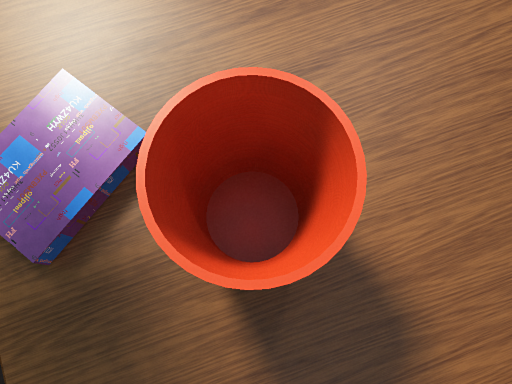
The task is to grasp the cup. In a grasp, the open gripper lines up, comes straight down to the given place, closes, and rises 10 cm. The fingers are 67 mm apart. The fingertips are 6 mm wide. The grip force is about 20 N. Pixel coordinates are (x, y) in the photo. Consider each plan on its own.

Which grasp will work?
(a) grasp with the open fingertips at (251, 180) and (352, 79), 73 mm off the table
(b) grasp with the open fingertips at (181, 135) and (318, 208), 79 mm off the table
(a)

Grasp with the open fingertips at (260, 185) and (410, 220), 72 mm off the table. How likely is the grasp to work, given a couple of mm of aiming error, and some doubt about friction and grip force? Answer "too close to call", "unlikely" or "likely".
likely

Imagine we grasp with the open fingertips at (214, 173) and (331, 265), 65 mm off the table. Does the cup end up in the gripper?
Yes.
